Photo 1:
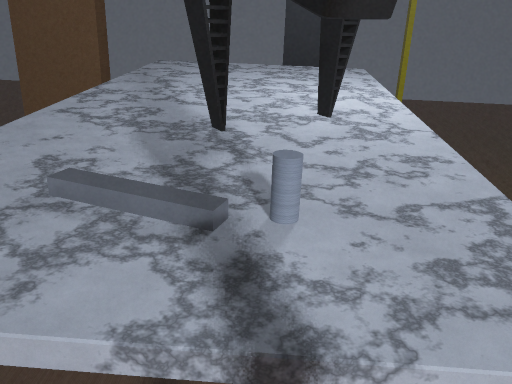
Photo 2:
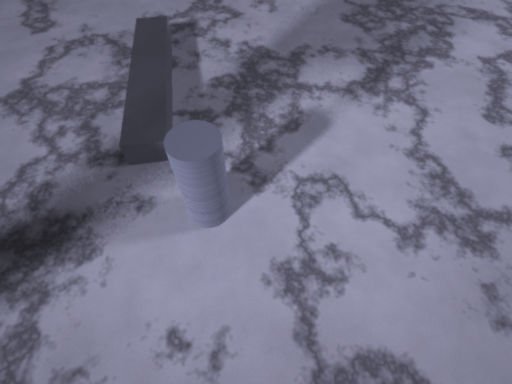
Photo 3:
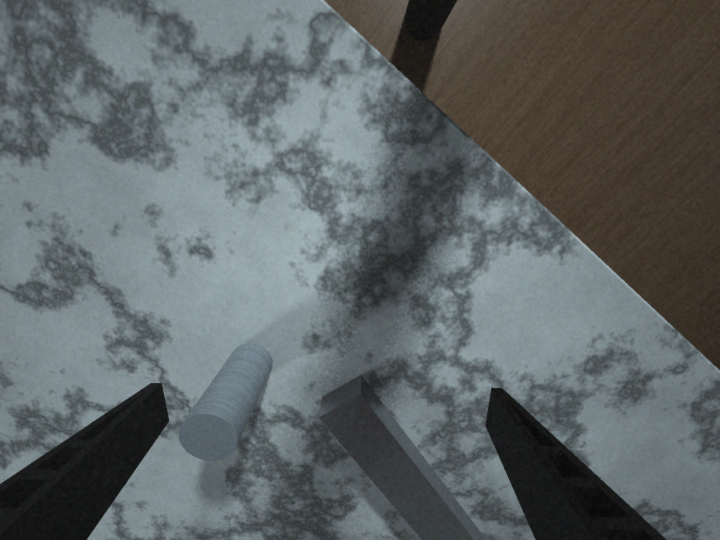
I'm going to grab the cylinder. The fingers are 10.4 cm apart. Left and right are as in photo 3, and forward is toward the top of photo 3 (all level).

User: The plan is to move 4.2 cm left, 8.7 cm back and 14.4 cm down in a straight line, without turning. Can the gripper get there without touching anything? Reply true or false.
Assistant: false
